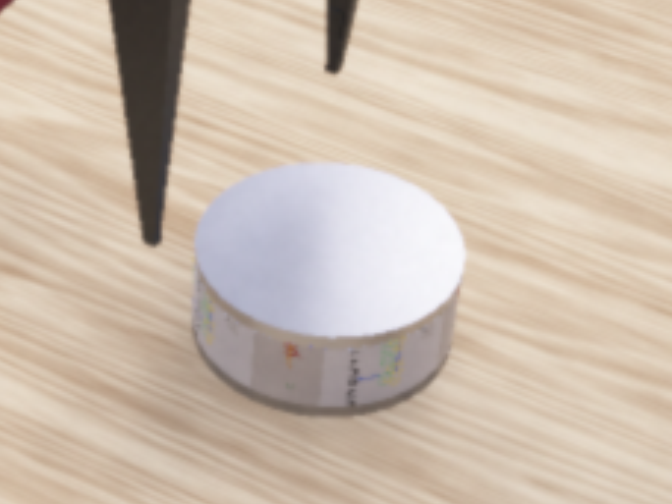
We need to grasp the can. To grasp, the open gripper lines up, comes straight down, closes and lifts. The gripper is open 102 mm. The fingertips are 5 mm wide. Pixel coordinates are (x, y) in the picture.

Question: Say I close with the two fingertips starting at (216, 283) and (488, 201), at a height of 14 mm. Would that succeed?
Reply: No
